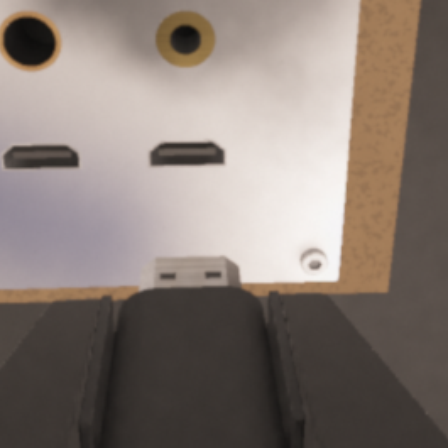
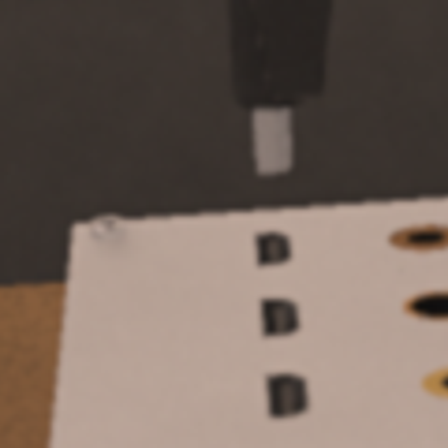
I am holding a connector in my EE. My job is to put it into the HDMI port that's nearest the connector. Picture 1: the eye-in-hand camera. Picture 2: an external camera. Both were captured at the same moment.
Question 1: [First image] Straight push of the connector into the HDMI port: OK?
Yes. It's lined up and straight, so guide it straight in.
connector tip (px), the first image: (190, 268)
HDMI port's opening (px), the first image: (187, 153)
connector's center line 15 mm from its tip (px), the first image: (191, 351)
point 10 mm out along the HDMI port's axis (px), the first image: (187, 180)
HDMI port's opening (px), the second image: (287, 395)
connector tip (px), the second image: (273, 156)
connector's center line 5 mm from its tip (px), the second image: (271, 119)
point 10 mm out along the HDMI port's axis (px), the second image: (283, 325)
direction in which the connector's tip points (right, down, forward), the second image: [0.04, 0.96, 0.26]
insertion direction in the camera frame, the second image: [0.04, 0.96, 0.26]
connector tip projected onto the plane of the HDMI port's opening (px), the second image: (287, 396)
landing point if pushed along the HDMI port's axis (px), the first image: (188, 153)
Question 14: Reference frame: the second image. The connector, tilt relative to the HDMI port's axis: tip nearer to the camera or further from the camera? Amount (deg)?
0 degrees
